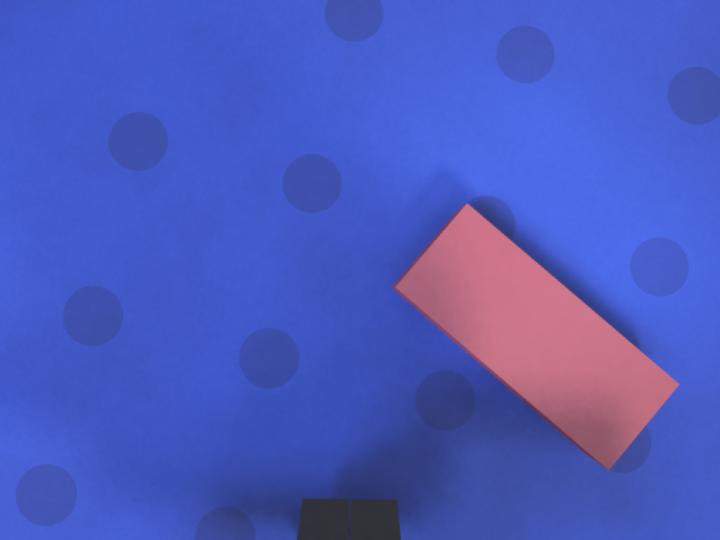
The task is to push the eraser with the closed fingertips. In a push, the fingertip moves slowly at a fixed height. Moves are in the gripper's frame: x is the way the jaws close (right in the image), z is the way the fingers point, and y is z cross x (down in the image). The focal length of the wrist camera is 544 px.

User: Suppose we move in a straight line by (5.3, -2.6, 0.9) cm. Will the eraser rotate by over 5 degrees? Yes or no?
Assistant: Yes

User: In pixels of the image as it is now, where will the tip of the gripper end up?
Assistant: (615, 397)

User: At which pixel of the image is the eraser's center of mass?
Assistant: (527, 333)
